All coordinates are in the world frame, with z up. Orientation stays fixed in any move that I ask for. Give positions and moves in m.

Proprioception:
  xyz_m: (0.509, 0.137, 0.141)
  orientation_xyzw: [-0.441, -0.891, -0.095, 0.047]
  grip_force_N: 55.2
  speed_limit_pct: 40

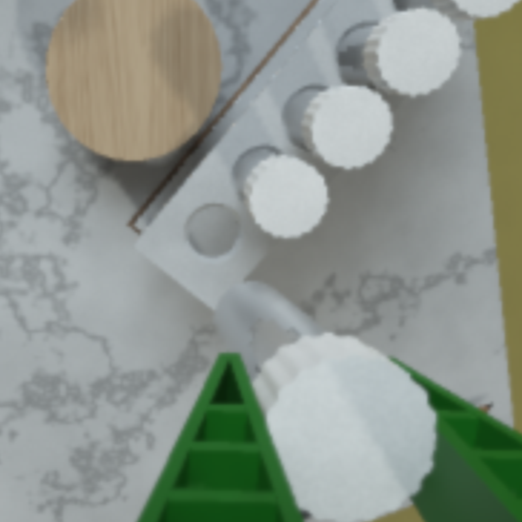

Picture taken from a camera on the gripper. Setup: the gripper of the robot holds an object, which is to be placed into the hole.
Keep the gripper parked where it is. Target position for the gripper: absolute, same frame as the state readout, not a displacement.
(0.509, 0.137, 0.141)
